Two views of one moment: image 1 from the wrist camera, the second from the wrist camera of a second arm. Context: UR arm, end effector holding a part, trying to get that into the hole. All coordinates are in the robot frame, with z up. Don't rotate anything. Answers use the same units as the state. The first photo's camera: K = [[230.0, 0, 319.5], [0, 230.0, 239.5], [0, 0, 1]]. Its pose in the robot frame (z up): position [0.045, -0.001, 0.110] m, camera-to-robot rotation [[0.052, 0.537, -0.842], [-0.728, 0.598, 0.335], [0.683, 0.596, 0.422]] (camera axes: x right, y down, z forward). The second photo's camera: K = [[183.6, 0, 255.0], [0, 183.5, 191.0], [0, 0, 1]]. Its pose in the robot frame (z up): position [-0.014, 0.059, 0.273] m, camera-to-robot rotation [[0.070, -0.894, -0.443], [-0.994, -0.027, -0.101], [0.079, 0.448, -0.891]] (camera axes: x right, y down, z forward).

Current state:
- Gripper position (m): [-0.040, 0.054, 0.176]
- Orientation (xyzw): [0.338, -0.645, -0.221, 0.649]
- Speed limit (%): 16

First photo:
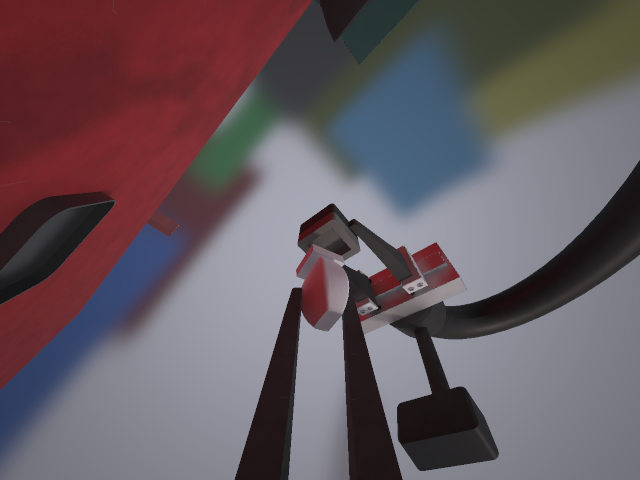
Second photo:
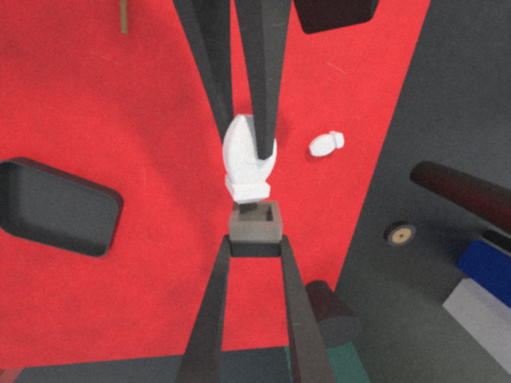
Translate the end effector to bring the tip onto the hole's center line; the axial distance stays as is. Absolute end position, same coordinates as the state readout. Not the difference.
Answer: [-0.040, 0.048, 0.179]
